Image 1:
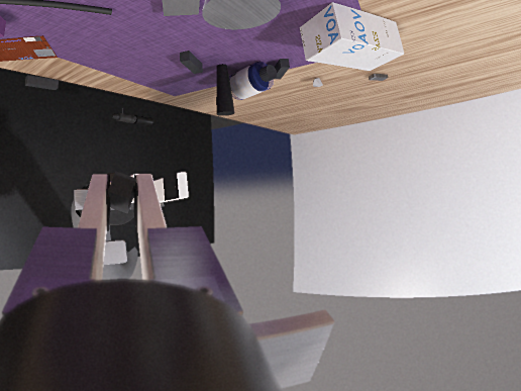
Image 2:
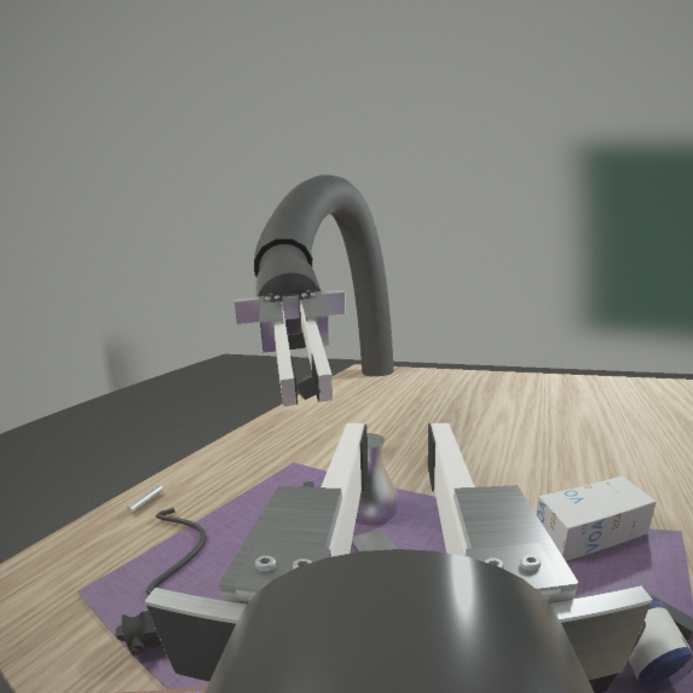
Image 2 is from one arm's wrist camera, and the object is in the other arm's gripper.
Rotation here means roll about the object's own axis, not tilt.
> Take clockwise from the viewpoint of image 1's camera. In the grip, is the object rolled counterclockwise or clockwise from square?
Clockwise
